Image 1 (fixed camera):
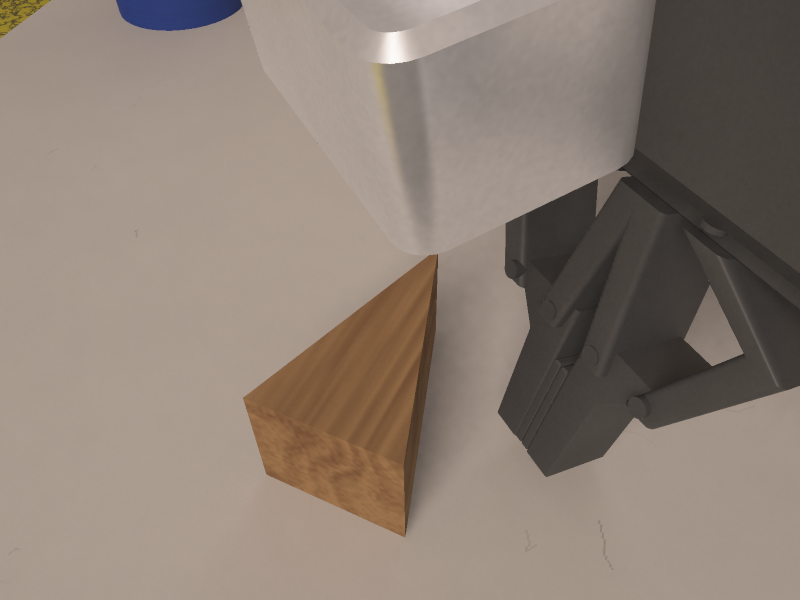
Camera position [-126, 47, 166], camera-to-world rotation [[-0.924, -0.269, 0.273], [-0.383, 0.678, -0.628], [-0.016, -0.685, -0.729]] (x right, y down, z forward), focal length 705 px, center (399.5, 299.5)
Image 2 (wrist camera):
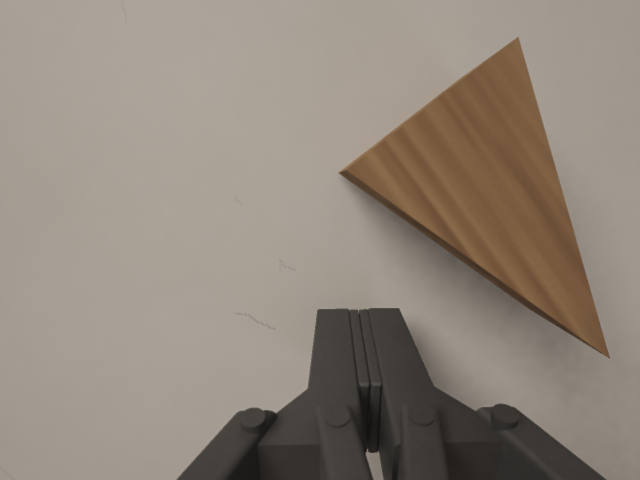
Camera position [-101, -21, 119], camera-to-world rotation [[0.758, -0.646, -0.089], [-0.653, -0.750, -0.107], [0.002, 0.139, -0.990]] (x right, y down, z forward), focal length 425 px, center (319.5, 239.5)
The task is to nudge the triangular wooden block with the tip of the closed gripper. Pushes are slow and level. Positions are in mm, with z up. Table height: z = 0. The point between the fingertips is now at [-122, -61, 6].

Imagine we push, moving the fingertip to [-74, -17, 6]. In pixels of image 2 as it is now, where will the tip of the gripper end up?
[390, 96]

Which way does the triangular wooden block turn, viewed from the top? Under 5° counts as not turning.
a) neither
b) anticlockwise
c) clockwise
c
